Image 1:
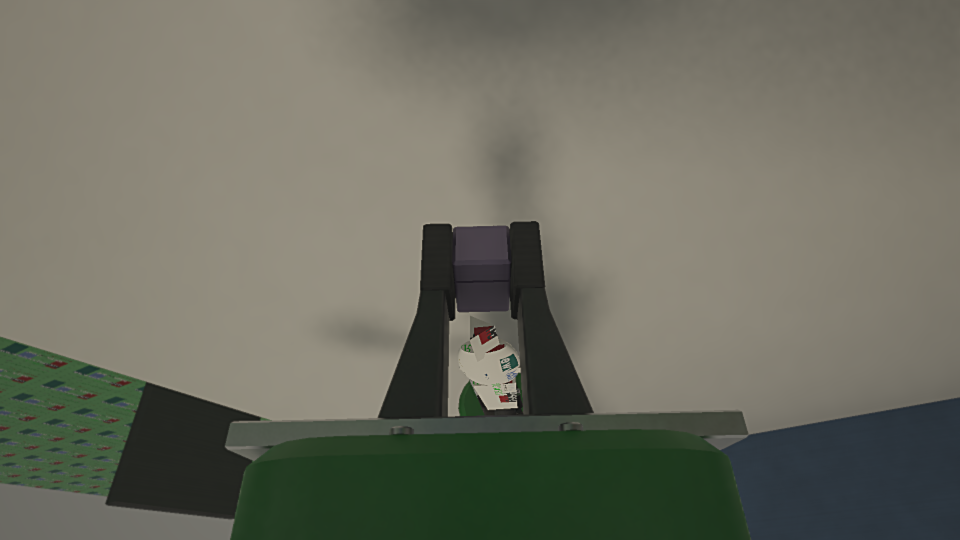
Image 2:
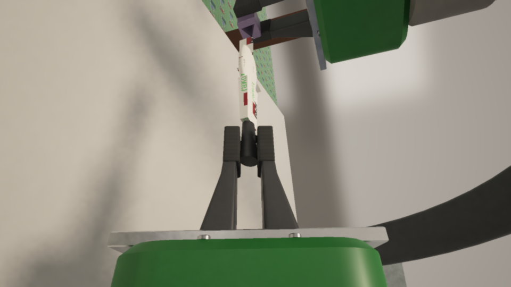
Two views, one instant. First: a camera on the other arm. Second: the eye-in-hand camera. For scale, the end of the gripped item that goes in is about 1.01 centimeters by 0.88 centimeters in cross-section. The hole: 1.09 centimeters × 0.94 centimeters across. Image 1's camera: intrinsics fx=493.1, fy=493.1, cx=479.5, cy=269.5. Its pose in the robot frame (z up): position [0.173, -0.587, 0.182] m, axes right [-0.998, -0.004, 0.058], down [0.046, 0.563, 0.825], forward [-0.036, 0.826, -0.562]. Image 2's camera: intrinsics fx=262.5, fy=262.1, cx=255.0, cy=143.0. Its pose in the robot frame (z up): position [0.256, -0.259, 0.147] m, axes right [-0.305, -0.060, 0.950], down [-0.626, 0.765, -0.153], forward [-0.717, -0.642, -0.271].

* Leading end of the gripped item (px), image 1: (477, 326)
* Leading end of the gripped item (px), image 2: (247, 41)
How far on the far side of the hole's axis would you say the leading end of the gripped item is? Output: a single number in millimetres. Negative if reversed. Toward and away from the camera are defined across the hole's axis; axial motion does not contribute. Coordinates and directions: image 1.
0.5
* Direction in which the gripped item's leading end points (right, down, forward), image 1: [-0.15, -0.58, -0.80]
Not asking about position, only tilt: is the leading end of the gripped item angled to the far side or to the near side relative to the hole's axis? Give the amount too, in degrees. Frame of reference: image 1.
Near side, 2.6°
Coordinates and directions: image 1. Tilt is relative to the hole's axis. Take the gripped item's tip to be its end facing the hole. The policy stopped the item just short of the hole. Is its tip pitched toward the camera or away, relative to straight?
Its tip is pitched toward the camera.
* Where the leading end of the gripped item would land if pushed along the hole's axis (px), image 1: (476, 292)
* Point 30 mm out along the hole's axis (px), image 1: (483, 342)
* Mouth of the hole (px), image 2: (249, 30)
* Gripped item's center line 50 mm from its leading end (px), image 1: (496, 383)
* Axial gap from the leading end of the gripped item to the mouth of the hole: 20.1 mm
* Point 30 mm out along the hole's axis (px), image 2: (249, 50)
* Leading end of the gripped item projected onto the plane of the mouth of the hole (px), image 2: (247, 28)
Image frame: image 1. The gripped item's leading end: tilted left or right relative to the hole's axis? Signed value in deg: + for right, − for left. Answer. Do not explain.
-7.7
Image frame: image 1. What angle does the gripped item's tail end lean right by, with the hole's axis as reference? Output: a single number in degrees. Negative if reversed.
7.7
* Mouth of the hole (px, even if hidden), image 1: (482, 293)
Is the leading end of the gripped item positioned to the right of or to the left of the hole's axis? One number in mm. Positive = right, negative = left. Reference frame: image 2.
-1.1
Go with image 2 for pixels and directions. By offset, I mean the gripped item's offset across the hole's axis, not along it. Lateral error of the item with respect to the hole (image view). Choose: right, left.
Left
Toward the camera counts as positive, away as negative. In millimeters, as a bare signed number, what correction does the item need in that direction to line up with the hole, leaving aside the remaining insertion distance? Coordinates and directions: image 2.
-1.6
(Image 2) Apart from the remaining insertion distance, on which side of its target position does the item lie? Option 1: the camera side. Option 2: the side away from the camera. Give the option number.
1
